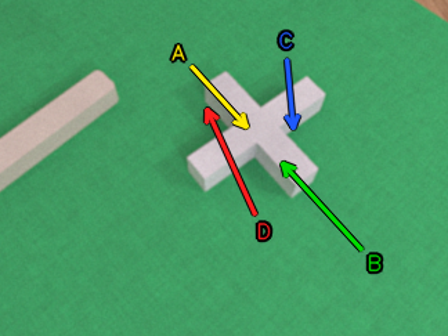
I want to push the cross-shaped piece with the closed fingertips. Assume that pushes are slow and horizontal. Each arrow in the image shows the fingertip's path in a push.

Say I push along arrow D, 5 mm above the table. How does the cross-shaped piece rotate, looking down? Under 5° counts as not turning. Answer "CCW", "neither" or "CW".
CW
